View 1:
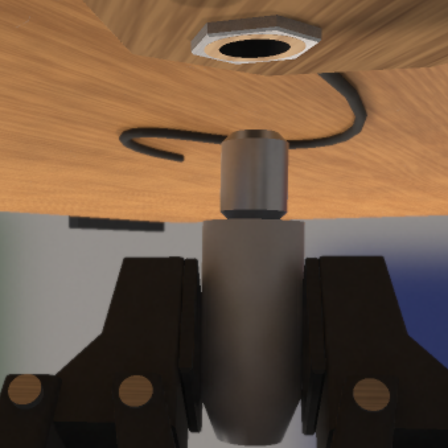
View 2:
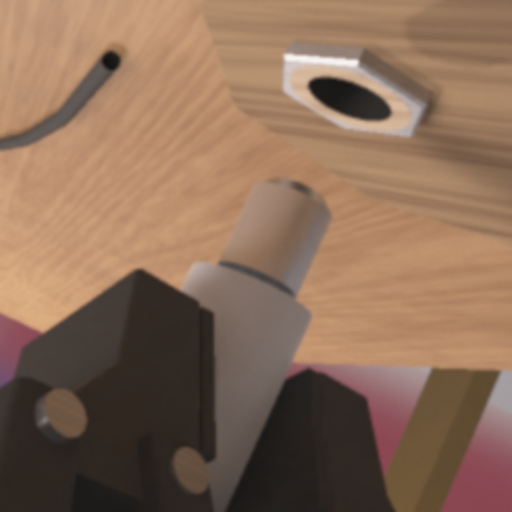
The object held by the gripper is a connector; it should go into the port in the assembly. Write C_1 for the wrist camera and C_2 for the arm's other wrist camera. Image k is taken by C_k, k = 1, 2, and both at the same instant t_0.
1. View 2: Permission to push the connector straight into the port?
Not yet. Move the connector 1 mm right and 2 mm toward the camera. Then slide it straight in.
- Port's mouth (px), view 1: [254, 48]
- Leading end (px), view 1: [255, 133]
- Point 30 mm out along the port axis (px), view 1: [255, 241]
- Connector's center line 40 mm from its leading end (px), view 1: [250, 385]
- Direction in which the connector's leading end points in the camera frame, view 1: [0.02, -1.00, -0.01]
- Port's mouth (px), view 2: [349, 99]
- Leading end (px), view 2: [297, 191]
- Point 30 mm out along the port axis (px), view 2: [250, 318]
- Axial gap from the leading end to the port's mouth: 13 mm
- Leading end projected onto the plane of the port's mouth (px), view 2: [338, 100]
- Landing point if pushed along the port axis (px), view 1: [254, 51]
